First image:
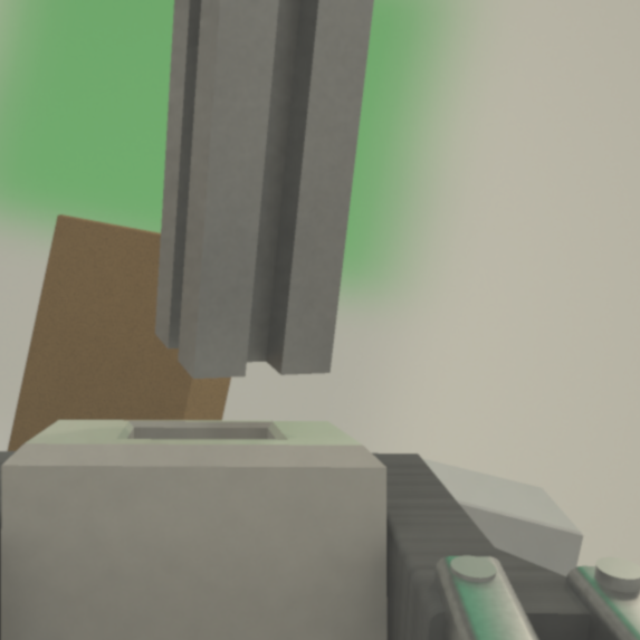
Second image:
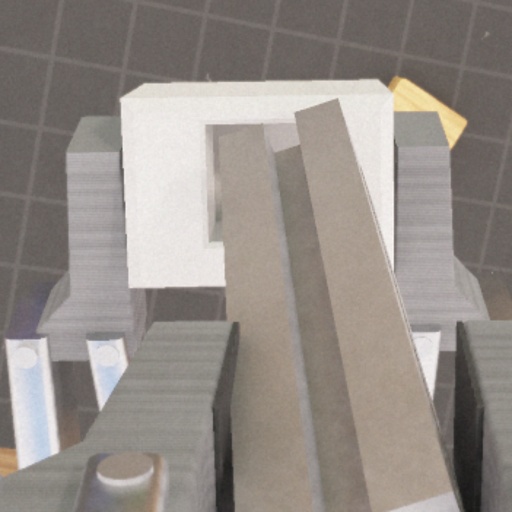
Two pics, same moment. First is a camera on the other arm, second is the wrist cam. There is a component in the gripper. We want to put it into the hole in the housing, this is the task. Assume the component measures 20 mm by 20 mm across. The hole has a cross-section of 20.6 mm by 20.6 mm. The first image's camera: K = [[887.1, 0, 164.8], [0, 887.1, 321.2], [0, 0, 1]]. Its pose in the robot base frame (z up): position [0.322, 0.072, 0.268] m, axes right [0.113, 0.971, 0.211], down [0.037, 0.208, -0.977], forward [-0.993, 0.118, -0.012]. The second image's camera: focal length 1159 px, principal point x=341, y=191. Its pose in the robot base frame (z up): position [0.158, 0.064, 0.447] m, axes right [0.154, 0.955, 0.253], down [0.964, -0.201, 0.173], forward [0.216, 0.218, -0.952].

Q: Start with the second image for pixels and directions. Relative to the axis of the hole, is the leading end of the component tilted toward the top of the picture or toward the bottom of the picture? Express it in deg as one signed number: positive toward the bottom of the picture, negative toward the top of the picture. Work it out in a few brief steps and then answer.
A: Leading end at x=297, y=171
50 mm back along its center line: x=329, y=343
If it were straight, that would be at x=300, y=233
The difference has a component of 115.0 px toward the bottom of the picture
At about 7.96 px/mm, that's 115.0 / 7.96 = 14.4 mm
Its tail end leans asin(14.4 / 50) = 17° that way, so its leading end points toward the top of the picture
Answer: -17
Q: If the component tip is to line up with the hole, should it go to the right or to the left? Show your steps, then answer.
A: Leading end at x=297, y=171, hole at x=266, y=183
Gap along the axis ≈ 10.9 mm
Pushed straight in, it lands at x=297, y=161
Its miss has a component of 31.5 px to the right
Scale that way ≈ 5.81 px/mm
Offset = 31.5 / 5.81 = 5.4 mm
Answer: left
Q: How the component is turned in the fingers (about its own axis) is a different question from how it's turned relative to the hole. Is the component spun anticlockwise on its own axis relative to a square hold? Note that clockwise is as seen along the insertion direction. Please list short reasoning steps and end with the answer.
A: Across its leading end, its midline runs from x=239, y=190 to x=356, y=151
Square in the fingers, that would run from x=236, y=174 to x=358, y=167
So it's rolled about 17° anticlockwise
Answer: yes
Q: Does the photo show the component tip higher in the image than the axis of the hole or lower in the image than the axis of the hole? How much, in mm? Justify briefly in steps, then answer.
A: Leading end at x=297, y=171, hole at x=266, y=183
Gap along the axis ≈ 10.9 mm
Pushed straight in, it lands at x=297, y=161
Its miss has a component of 22.0 px toward the top of the picture
Scale that way ≈ 5.75 px/mm
Offset = 22.0 / 5.75 = 3.8 mm
Answer: higher, 3.8 mm
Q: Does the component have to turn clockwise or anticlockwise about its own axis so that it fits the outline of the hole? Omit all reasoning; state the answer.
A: clockwise
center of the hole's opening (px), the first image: x=201, y=429
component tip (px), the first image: x=238, y=352
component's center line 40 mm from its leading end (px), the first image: x=262, y=69
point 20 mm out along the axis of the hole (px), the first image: x=201, y=289
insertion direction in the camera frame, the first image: [0.00, 1.00, -0.01]
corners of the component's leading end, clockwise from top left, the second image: x=218, y=137, x=338, y=97, x=373, y=203, x=259, y=240
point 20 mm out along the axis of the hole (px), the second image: x=263, y=204
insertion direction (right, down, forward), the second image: [-0.04, -0.17, 0.98]
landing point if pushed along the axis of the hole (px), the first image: x=238, y=426
